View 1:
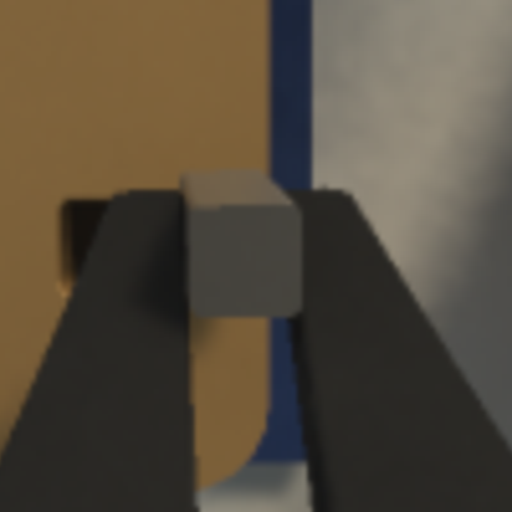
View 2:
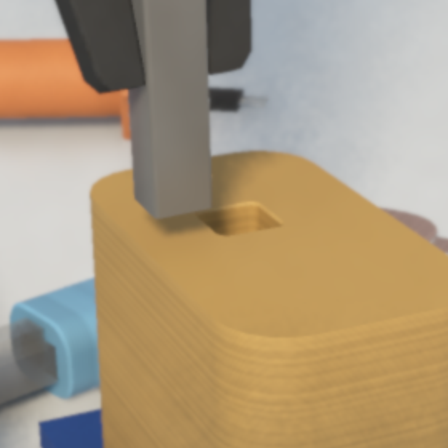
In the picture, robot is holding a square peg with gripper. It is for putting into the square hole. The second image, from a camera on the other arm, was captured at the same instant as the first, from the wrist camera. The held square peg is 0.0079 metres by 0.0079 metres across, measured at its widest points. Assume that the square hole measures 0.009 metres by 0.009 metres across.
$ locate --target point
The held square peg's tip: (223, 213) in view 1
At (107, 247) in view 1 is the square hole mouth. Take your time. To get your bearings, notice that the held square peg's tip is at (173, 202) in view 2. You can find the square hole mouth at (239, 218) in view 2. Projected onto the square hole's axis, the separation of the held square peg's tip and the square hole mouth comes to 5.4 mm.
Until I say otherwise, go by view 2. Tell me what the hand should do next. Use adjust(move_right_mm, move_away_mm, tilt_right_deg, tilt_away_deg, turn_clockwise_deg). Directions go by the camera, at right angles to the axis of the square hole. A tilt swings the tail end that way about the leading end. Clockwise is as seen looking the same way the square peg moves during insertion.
adjust(8.5, 7.7, 1, 2, 0)
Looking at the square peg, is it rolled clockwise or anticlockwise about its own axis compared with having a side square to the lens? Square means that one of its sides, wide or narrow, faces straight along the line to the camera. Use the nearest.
Anticlockwise
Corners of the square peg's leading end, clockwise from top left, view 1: (179, 170), (266, 169), (266, 256), (179, 256)
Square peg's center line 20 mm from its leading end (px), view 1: (232, 233)
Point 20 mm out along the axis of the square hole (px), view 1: (96, 274)
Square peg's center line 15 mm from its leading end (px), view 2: (167, 86)
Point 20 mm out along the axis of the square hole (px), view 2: (239, 68)
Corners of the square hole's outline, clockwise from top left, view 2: (194, 212), (255, 201), (284, 224), (221, 236)
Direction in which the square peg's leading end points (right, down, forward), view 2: [0.03, 0.85, 0.52]
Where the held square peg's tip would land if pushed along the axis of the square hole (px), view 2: (174, 242)
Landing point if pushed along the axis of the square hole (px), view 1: (222, 207)
